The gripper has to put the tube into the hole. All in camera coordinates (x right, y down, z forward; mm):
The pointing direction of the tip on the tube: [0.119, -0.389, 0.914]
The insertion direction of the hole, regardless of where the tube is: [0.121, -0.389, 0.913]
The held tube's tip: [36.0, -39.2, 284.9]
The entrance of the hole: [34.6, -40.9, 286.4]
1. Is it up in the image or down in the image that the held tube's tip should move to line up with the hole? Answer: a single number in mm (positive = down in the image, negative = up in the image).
-1

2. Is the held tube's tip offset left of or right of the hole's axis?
right

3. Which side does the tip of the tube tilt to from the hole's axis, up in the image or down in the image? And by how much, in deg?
0°
